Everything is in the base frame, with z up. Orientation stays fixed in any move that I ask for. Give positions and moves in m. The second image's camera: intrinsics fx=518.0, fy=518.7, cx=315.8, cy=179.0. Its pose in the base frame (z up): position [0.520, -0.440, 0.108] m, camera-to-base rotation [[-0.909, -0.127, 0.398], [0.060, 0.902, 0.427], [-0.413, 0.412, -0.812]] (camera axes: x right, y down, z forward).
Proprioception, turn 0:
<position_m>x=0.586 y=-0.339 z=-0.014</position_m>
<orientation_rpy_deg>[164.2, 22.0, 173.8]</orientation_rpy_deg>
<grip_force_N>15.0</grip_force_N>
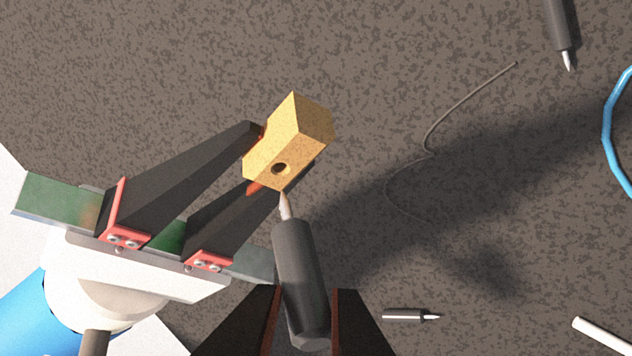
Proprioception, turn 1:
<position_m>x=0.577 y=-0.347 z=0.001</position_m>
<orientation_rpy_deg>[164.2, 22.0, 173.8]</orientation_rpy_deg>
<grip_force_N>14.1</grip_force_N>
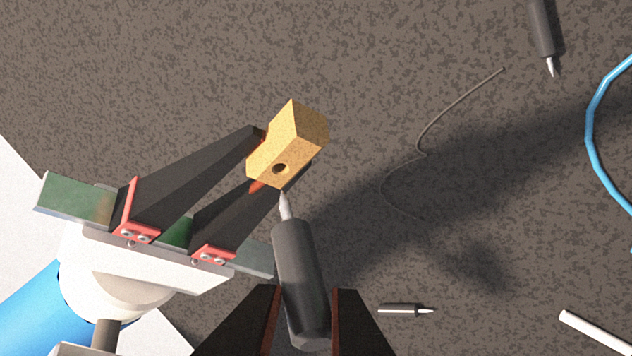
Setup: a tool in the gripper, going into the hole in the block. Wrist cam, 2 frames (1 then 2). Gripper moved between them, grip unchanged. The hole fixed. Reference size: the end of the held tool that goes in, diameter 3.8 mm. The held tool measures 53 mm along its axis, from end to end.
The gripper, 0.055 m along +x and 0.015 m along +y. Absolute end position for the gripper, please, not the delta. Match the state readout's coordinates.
x=0.632 y=-0.332 z=0.001
